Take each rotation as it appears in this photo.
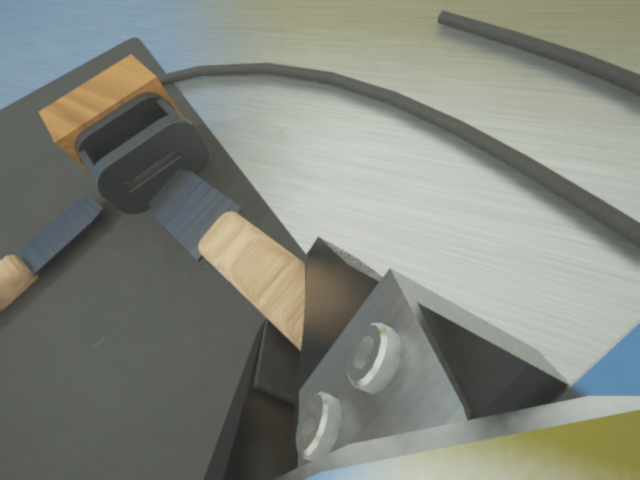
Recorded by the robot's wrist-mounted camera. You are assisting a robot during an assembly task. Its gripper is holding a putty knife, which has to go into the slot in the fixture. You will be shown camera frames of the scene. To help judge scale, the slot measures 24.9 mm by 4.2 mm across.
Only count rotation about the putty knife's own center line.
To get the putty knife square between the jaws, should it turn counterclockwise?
yes
